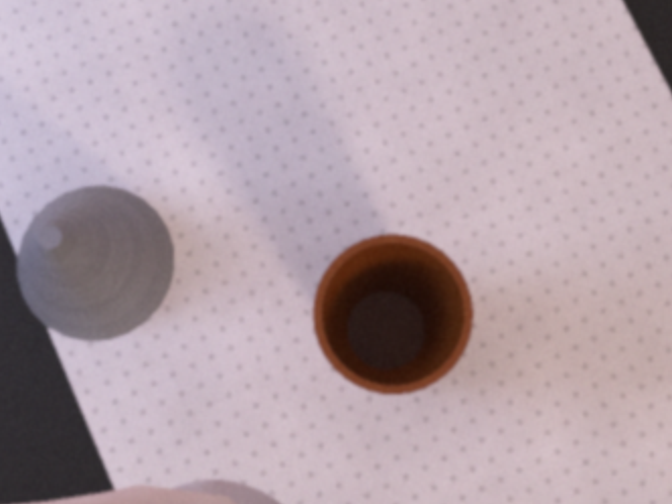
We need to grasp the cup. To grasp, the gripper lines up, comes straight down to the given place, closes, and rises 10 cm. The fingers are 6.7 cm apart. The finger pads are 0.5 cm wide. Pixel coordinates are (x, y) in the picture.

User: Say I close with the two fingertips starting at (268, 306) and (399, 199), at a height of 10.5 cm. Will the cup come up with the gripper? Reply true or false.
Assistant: false
